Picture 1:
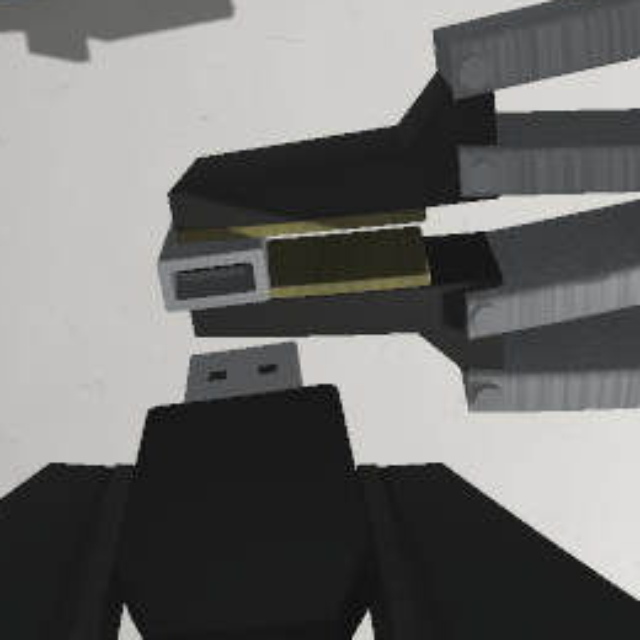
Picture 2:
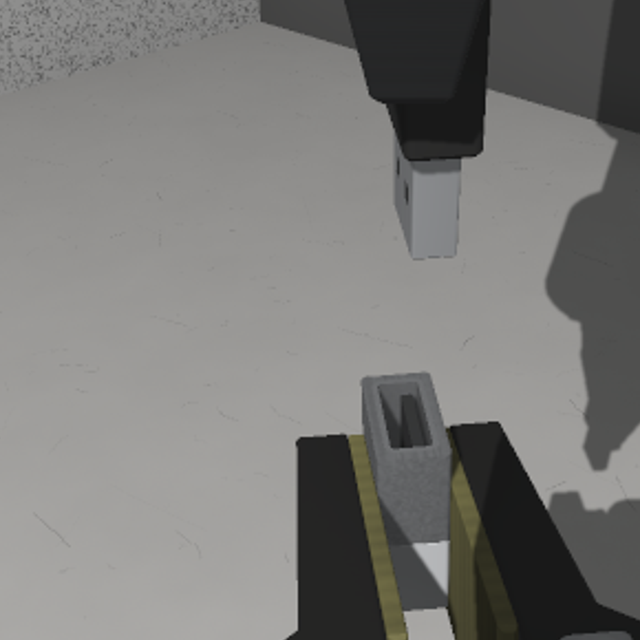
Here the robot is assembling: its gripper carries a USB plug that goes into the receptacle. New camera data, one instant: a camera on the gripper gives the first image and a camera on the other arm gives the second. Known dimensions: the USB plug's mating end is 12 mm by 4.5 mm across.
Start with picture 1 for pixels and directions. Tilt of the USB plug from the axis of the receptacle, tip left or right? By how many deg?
1 deg left

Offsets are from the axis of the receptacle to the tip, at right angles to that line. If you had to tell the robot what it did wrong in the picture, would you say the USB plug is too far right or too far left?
I'd say it's too far right.

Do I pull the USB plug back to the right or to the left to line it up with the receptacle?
left

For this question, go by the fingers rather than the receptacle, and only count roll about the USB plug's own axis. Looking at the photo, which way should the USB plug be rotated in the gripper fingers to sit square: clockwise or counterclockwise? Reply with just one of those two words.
clockwise

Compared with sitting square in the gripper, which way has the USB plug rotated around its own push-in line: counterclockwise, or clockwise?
It has rotated counterclockwise, by 9 degrees.

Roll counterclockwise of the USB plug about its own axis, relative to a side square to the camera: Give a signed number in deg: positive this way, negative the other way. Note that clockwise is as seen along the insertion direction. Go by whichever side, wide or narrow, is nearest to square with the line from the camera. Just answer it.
9

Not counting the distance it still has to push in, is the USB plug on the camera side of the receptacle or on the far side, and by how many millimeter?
On the camera side, 2.5 mm.

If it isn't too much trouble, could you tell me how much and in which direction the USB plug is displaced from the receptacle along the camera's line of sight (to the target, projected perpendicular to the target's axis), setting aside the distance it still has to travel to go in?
2.5 mm toward the camera
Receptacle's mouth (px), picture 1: (213,281)
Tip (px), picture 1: (246,364)
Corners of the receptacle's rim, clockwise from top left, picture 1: (169,271), (252,261), (256,290), (175,300)
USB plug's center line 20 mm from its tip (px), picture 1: (246,473)
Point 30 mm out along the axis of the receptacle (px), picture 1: (198,390)
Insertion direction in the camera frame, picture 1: [0.01, -0.23, 0.97]
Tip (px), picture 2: (423,228)
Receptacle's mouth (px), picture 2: (404,414)
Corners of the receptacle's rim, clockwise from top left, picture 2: (377,384), (417,381), (433,446), (390,449)
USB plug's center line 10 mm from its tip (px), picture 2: (426,138)
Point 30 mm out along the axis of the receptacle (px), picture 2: (403,183)
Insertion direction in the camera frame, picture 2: [0.06, 0.84, 0.54]
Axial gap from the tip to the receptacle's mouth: 27.5 mm
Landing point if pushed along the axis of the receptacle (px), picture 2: (422,443)
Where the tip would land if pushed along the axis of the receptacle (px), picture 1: (248,269)

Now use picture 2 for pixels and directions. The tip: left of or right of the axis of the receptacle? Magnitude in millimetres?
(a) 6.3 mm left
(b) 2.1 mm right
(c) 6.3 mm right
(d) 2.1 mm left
b

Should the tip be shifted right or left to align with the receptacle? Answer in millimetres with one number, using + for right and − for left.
-2.1
